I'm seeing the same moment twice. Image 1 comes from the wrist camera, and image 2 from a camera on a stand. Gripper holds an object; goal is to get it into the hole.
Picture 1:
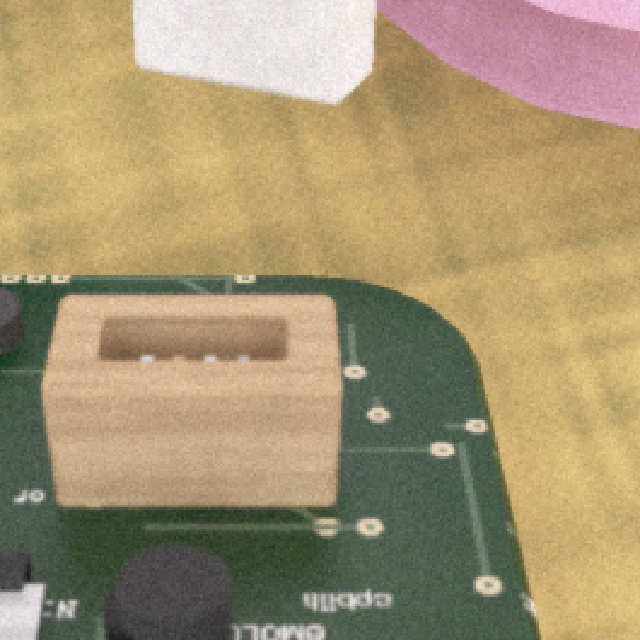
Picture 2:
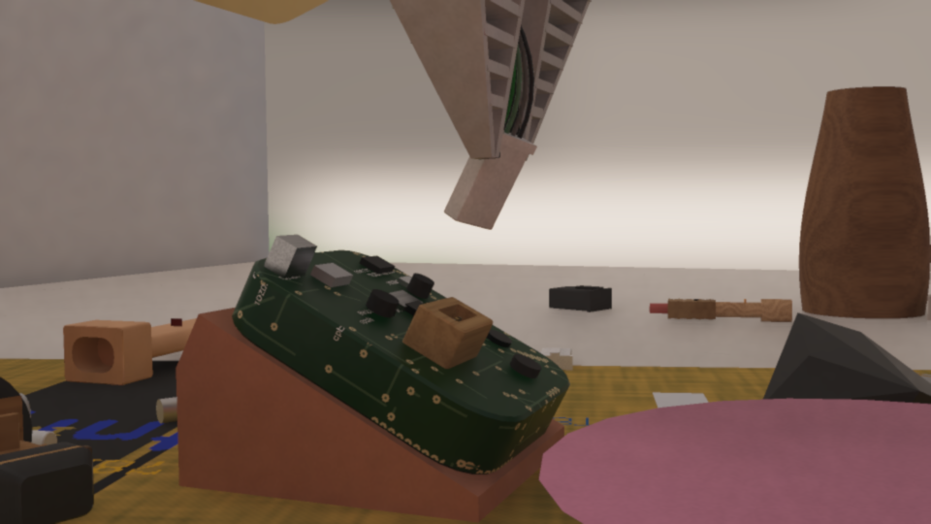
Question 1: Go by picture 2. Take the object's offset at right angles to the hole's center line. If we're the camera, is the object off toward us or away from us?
toward us

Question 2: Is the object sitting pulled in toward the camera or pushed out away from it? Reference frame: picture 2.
Pulled in toward the camera, 1.9 mm.

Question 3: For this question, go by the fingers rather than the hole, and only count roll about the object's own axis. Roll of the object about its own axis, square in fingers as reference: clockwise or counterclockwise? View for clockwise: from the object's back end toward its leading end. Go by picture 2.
Clockwise

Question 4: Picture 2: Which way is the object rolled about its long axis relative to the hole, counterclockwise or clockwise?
Clockwise

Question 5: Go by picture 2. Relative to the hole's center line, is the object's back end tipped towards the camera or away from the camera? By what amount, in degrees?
0°
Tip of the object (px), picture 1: (253, 72)
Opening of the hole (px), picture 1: (194, 338)
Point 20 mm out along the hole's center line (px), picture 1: (181, 4)
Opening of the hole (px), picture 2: (458, 312)
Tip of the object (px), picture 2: (467, 221)
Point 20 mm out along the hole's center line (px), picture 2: (499, 227)
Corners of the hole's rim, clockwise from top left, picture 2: (437, 309), (458, 303), (478, 315), (458, 322)
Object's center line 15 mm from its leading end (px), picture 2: (499, 154)
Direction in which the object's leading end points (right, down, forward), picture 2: [-0.42, 0.88, 0.22]
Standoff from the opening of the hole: 18.6 mm
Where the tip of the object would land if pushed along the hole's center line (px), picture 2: (429, 301)
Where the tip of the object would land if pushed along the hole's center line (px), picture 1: (253, 388)

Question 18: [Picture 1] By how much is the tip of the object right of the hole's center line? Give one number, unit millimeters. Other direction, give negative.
3.5

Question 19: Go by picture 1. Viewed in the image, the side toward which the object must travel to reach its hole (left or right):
Left
